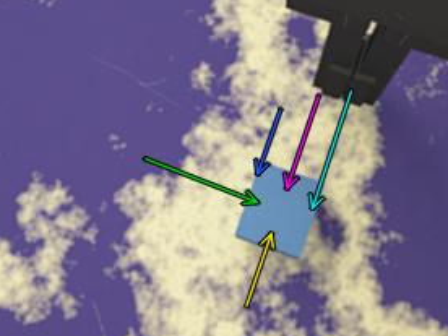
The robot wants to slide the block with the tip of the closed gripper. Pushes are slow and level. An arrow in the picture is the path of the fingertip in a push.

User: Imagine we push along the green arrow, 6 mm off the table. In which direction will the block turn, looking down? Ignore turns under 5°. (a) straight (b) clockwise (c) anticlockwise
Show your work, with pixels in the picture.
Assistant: The push goes from (144, 158) to (257, 202).
In the picture, it goes mostly right.
The center of mass is at (279, 210).
The push's line passes through the center of mass.
Pushing right, through the center of mass, slides it with almost no turn.
Answer: a
